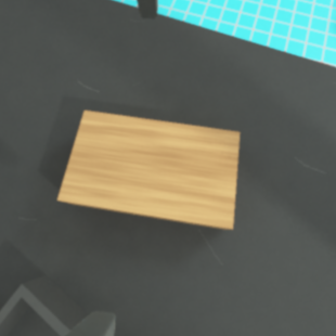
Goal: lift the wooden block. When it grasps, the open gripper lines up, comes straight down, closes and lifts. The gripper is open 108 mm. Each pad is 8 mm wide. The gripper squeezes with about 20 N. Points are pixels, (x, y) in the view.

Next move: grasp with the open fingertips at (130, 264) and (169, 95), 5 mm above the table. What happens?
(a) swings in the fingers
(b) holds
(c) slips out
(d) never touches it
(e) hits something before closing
b
